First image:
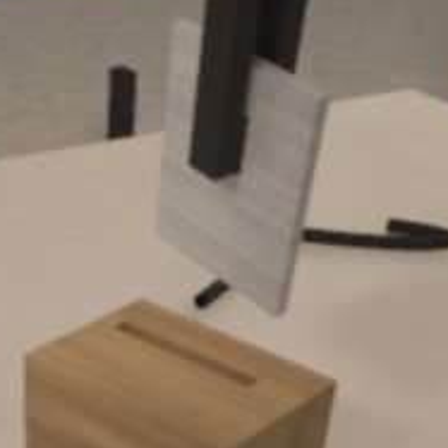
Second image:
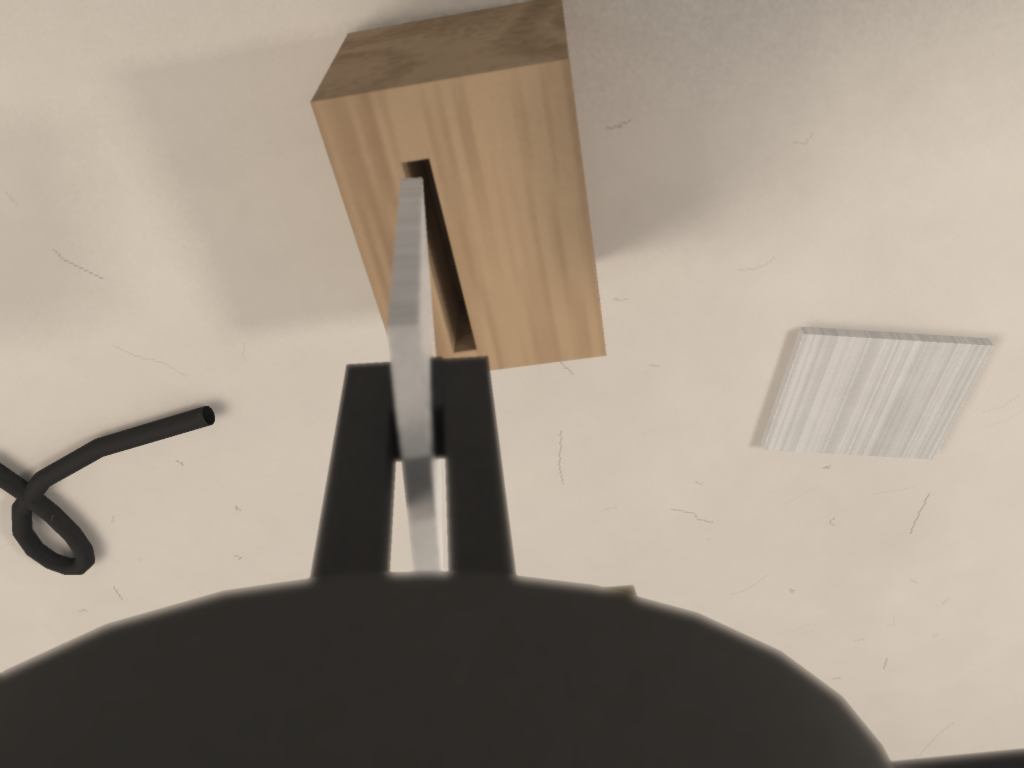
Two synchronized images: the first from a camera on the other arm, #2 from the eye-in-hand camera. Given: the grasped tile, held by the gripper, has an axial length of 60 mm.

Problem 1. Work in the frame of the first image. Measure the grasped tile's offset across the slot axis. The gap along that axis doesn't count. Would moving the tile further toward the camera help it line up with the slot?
No

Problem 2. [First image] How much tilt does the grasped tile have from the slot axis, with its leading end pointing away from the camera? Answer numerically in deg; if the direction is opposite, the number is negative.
10

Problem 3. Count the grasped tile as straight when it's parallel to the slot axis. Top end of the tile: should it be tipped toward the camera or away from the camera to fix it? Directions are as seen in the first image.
away

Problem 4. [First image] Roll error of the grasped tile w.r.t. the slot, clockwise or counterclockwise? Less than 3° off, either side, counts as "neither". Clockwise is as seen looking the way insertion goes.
clockwise

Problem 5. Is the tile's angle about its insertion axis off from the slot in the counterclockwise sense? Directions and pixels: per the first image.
No.

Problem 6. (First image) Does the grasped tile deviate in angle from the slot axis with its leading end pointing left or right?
left

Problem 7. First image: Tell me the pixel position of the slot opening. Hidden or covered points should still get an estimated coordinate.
(184, 352)

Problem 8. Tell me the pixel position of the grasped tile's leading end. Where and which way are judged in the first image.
(217, 271)

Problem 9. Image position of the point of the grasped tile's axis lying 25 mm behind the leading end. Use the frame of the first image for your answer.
(229, 190)

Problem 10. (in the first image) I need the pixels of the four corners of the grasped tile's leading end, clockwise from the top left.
(154, 233), (165, 229), (285, 313), (275, 318)

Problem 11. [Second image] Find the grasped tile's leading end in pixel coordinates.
(421, 300)

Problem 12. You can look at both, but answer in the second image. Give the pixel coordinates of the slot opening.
(442, 264)

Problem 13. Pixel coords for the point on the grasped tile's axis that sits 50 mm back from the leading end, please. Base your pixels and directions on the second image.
(419, 443)

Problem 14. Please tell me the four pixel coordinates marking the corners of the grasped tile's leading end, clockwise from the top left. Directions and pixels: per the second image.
(400, 178), (422, 177), (439, 404), (421, 405)

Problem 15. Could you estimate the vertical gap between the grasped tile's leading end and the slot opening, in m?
0.0289 m

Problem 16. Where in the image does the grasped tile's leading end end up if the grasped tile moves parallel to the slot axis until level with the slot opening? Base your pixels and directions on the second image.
(434, 229)

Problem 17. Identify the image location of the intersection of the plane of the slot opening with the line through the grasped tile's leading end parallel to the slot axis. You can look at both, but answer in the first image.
(207, 363)

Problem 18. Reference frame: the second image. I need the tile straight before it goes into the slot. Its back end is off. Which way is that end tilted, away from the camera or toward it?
Toward the camera.

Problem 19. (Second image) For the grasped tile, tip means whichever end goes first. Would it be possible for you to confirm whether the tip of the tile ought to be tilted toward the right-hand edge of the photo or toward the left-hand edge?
It ought to be tilted toward the right-hand edge.

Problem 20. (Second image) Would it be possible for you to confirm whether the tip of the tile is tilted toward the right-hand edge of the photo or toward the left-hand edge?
It is tilted toward the left-hand edge.
